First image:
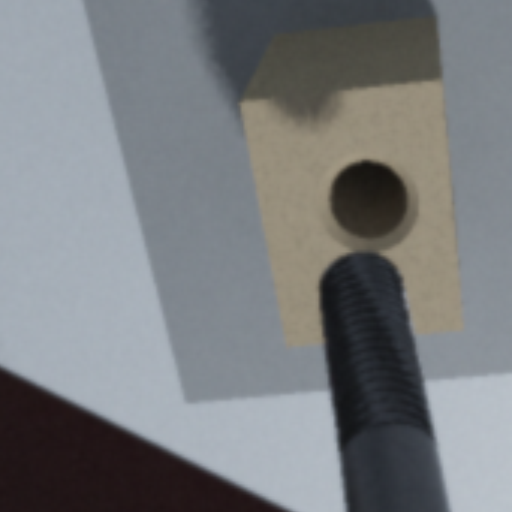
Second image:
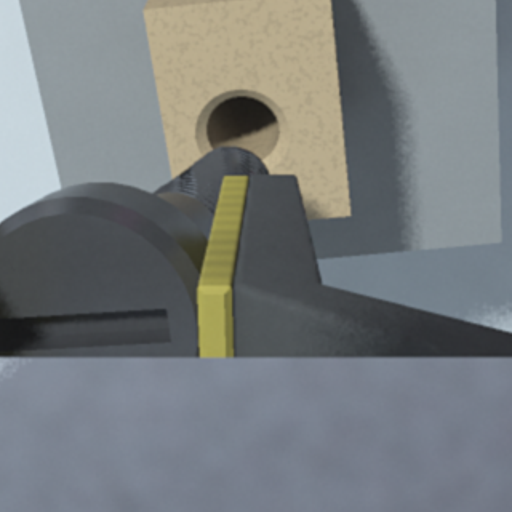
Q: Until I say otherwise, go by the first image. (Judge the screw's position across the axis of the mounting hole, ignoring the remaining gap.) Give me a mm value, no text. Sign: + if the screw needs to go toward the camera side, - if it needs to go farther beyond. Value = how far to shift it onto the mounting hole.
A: 2

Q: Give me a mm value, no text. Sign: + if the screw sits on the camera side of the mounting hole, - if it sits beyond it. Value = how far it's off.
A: -2

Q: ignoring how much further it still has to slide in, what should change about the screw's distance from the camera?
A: make it closer

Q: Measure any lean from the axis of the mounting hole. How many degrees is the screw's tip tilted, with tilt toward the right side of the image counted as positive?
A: -9.5°

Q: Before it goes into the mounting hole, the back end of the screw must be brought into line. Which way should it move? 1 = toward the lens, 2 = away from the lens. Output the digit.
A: 1

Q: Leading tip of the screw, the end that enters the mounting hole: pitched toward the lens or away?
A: Toward the lens

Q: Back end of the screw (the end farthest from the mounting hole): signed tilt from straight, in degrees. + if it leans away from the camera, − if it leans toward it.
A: 11.9°
